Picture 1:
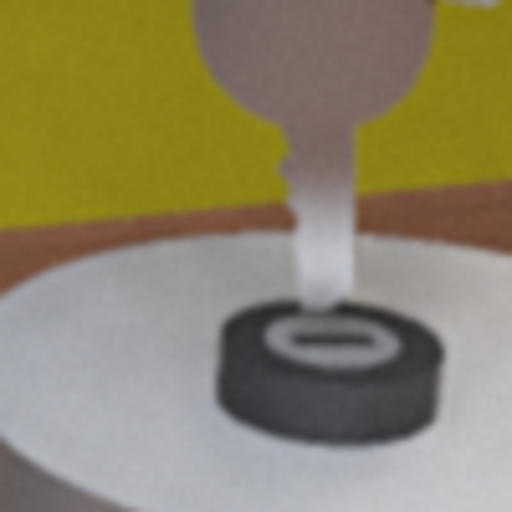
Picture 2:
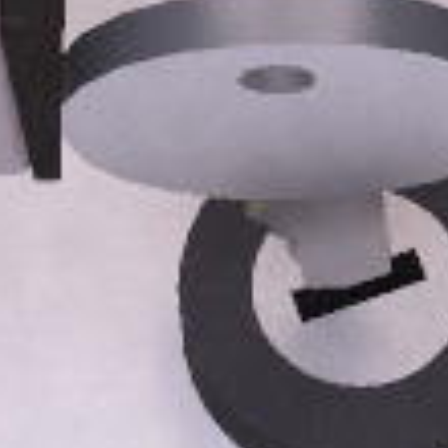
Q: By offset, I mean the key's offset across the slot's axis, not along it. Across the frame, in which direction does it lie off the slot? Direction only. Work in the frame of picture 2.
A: left

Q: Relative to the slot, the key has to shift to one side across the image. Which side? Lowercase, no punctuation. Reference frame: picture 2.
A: right

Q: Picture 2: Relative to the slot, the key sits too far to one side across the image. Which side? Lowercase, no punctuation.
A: left

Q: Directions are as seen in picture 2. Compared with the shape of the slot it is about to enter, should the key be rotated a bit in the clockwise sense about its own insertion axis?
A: No

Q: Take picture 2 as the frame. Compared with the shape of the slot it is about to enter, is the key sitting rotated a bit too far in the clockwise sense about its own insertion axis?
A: Yes

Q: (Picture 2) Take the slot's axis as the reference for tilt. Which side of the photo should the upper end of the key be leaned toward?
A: The right.

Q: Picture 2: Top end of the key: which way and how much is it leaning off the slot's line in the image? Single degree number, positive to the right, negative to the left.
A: -4°

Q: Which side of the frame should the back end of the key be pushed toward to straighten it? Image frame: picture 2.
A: Right

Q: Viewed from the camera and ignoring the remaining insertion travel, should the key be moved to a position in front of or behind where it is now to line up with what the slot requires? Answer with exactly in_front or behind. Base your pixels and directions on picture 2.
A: behind

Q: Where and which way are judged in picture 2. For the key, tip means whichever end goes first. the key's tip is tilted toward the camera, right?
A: no
